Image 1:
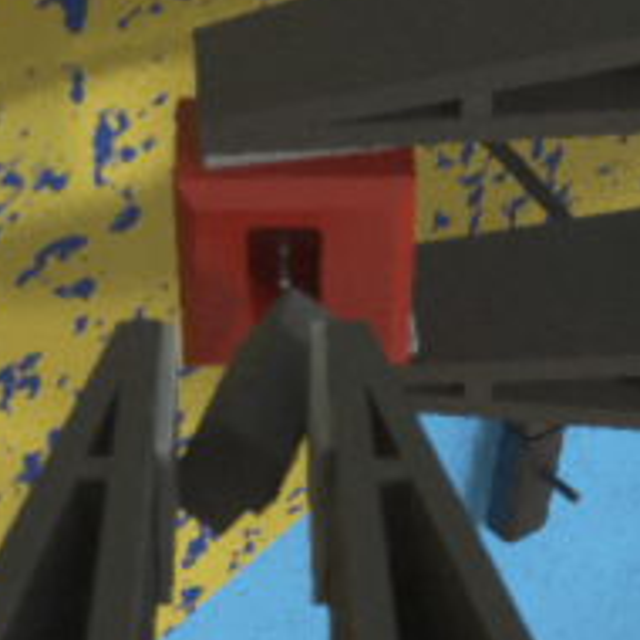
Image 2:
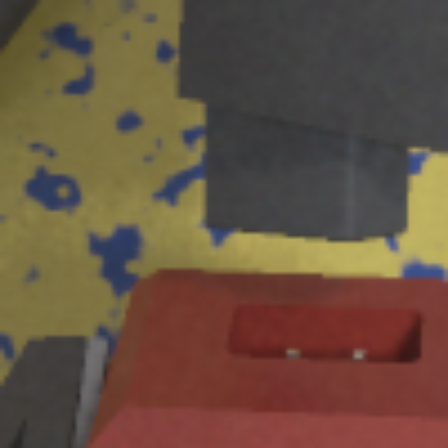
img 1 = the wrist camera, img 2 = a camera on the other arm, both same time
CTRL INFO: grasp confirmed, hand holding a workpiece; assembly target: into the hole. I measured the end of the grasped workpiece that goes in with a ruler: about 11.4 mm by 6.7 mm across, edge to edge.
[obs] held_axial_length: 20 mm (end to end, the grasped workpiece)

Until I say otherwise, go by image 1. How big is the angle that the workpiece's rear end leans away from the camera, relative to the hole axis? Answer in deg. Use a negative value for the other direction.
0

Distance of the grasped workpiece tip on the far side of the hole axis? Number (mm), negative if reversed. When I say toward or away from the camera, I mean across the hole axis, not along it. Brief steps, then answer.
Image 1: tip at (290, 336), hole at (284, 276)
Image 2: tip at (305, 231), hole at (325, 332)
Let g be the gap along the axis, d the offset away from image 1's camera, and s the offset to the right in image 1
s ≈ 0.5 mm
In image 1 it looks 5.6 mm out along the axis: 0.64 g + 0.77 d = 5.6
In image 2 it looks 6.2 mm out along the axis: 0.89 g + 0.02 d - 0.45 s = 6.2
Solving: g = 7.2 mm, d = 1.3 mm
Answer: 1.3

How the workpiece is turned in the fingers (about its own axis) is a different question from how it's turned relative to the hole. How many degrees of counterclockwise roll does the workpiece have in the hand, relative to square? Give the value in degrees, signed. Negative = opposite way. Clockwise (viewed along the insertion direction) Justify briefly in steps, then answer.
Across its tip, its midline runs from (262, 316) to (319, 356)
Square in the fingers, that would run from (257, 328) to (324, 344)
So it's rolled about 30° clockwise
Answer: -30

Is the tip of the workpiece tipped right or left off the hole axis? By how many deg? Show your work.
Tip at (290, 336)
10 mm back along its center line: (258, 406)
If it were straight, that would be at (292, 409)
The difference has a component of 34.2 px left
At about 10.92 px/mm, that's 34.2 / 10.92 = 3.1 mm
Its rear end leans asin(3.1 / 10) = 18° that way, so its tip points right
Answer: 18° right

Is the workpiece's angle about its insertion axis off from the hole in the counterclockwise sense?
No.

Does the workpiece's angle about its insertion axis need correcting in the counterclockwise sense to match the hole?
Yes.
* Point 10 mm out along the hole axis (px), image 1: (285, 345)
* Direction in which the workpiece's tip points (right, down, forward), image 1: [0.31, -0.66, 0.68]
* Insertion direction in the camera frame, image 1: [-0.01, -0.68, 0.73]
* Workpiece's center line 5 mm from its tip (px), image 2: (306, 150)
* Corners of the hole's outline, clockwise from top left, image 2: (235, 302), (423, 310), (420, 363), (224, 356)
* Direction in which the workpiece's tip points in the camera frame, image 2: [-0.02, 0.98, 0.20]
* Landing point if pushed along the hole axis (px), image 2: (304, 335)
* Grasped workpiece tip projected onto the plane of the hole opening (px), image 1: (289, 287)

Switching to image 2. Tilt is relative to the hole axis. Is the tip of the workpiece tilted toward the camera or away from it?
toward

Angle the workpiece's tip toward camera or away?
away
